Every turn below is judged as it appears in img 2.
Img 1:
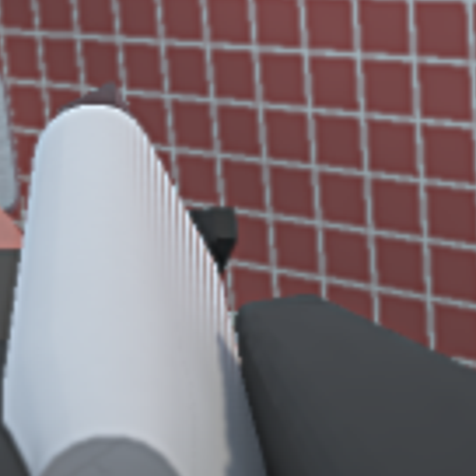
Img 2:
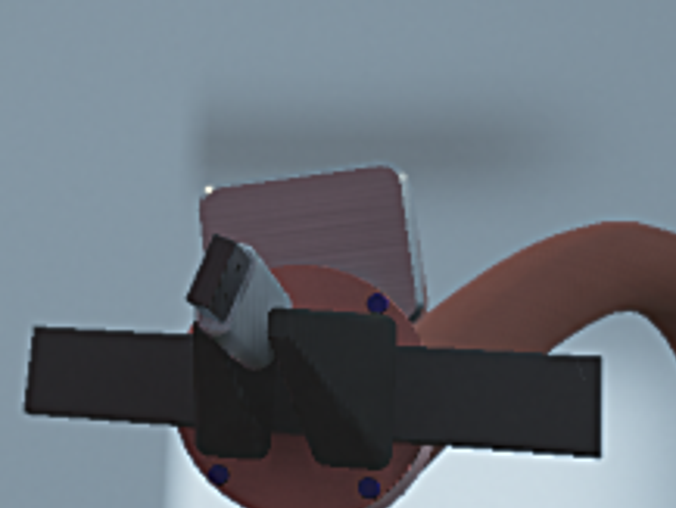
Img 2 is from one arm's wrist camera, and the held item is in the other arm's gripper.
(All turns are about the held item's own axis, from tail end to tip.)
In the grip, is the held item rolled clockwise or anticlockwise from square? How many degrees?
Clockwise, 19 degrees

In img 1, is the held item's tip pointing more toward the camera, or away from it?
Away

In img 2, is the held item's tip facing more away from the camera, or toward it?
Toward

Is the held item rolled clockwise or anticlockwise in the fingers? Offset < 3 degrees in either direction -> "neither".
Clockwise
